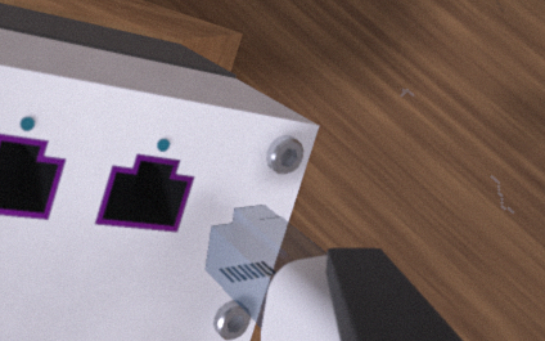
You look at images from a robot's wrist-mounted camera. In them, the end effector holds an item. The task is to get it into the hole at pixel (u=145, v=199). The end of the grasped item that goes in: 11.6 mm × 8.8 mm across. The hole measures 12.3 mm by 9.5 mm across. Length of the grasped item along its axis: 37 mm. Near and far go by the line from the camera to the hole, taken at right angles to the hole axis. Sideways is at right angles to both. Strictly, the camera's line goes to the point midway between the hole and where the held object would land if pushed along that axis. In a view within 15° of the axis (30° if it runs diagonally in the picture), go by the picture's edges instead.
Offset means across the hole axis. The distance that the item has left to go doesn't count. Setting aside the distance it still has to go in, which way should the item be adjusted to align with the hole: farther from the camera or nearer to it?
Nearer
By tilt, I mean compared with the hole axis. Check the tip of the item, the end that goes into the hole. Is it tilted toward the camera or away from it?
Toward the camera
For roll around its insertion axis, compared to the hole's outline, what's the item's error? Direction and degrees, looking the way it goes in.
Counterclockwise 12°
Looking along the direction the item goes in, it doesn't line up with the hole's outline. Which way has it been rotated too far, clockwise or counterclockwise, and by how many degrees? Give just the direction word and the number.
counterclockwise 12
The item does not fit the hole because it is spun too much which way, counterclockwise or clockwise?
counterclockwise
